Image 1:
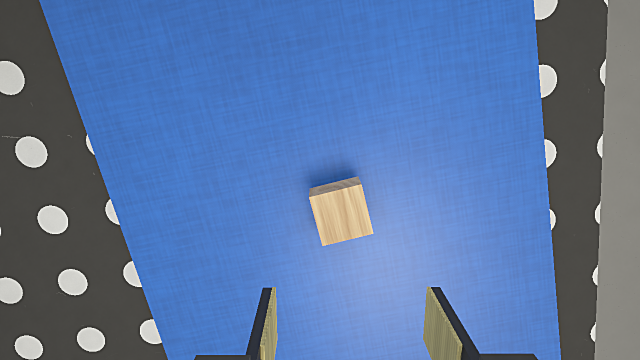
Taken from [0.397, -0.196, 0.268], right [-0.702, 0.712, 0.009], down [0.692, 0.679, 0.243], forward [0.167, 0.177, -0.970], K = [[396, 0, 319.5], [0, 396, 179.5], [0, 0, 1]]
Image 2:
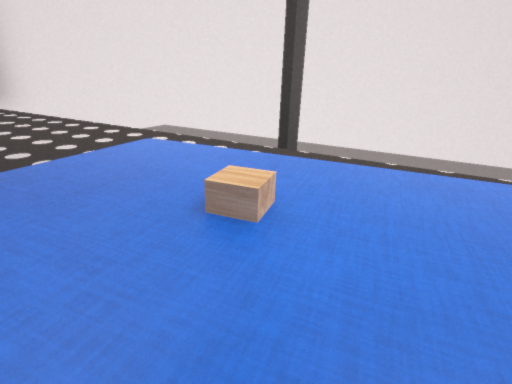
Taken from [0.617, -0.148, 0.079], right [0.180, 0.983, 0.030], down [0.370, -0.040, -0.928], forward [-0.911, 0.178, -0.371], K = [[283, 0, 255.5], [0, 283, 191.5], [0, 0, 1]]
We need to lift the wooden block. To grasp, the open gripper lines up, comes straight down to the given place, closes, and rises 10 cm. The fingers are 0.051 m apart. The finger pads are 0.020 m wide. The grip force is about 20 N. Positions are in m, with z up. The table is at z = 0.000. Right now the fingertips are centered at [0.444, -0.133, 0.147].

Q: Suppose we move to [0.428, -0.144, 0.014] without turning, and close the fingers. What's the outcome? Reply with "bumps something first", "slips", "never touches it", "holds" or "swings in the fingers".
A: slips

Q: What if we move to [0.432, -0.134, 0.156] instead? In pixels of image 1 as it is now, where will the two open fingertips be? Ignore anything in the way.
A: [298, 301] and [459, 301]

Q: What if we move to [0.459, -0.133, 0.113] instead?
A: [261, 289] and [378, 289]

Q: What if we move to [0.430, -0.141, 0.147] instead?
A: [287, 271] and [439, 271]

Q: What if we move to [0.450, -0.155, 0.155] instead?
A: [210, 293] and [371, 293]

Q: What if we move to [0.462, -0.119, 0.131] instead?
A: [274, 341] and [403, 340]

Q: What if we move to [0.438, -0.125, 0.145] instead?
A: [305, 311] and [450, 311]

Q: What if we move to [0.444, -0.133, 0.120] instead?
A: [283, 276] and [407, 276]
